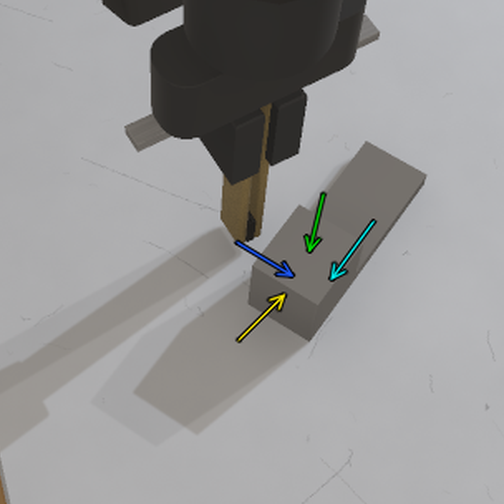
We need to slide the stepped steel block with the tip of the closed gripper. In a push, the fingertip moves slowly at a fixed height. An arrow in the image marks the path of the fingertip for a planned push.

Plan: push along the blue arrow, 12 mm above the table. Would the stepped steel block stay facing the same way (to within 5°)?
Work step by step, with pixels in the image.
The push goes from [237, 242] to [291, 275].
In the image, it goes mostly right.
The center of mass is at [320, 255].
The push's line passes below the center of mass.
Pushing right, below the center of mass, turns it counterclockwise.
Answer: No.
